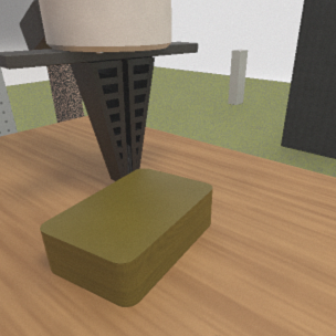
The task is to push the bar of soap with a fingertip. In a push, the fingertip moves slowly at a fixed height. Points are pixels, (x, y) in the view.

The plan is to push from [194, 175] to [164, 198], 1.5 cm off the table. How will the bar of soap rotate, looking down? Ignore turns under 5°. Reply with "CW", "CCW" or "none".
none

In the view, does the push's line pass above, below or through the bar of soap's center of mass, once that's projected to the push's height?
Through it

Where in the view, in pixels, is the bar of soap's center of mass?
[137, 224]

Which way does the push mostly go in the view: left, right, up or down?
left
